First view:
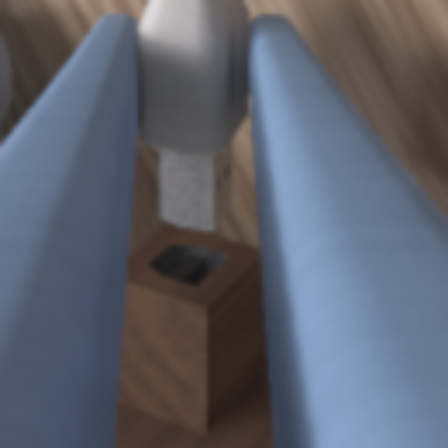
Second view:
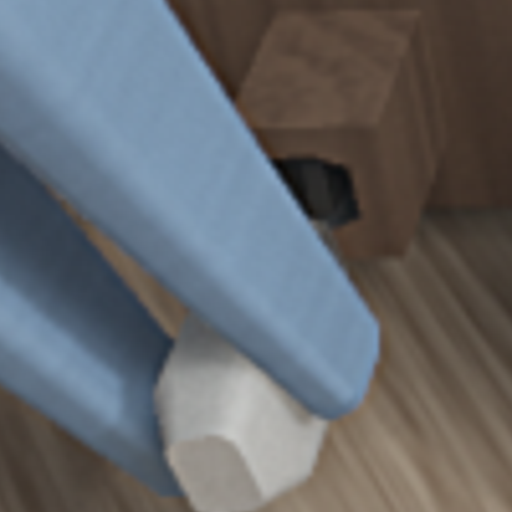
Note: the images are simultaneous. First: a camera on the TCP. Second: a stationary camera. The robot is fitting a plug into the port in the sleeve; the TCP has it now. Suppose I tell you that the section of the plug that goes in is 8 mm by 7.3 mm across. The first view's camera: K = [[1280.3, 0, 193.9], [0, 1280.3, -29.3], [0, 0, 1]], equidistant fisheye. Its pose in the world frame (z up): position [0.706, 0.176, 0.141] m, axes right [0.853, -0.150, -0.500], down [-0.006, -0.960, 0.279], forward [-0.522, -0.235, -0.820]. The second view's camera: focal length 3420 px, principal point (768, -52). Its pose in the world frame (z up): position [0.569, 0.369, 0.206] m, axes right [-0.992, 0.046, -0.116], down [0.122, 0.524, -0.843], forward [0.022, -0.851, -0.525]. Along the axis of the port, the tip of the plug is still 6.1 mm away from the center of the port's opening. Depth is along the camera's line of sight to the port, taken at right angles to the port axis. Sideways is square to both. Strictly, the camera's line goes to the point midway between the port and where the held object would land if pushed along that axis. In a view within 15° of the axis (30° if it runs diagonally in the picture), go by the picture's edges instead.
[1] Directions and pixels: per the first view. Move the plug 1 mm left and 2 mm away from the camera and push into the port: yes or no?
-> No. That move goes the wrong way. Twist the plug 13° clockwise, as seen from its back end. Move the plug 1 mm left and 2 mm towards the camera. Then guide it straight in.
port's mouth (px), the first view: (186, 262)
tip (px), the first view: (195, 213)
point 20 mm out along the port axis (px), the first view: (185, 120)
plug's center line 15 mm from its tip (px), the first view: (194, 106)
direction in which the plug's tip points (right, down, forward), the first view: [0.01, 0.95, 0.32]
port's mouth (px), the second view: (315, 194)
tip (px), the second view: (303, 251)
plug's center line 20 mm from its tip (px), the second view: (250, 388)
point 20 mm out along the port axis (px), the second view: (262, 326)
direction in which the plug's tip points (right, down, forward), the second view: [0.12, -0.53, 0.84]
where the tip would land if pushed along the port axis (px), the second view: (318, 212)
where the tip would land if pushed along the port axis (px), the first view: (195, 254)
